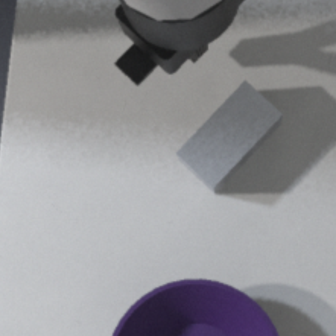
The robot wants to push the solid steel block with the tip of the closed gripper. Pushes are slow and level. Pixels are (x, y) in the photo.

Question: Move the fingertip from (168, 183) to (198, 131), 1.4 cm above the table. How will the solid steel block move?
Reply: It slides, and turns clockwise by about 20° (seen from above).
